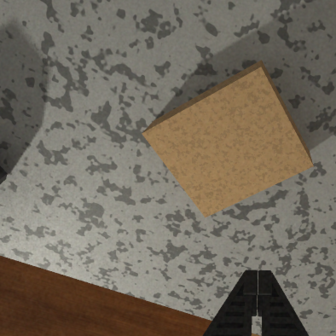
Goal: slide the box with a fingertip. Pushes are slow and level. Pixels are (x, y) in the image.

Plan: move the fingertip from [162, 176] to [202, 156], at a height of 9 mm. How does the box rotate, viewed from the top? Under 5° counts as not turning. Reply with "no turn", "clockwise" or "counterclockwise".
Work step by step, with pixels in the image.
In the image, it goes mostly right.
The center of mass is at [231, 142].
The push's line passes through the center of mass.
Pushing right, through the center of mass, slides it with almost no turn.
Answer: no turn
